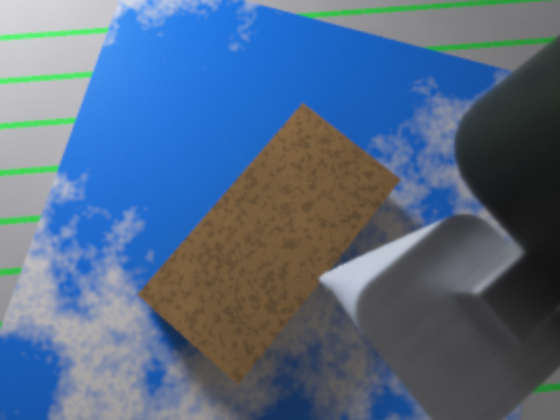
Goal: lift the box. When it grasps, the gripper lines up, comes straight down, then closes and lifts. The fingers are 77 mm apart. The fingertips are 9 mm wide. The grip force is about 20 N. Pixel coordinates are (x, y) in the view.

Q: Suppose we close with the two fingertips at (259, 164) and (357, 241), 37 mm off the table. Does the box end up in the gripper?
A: No.
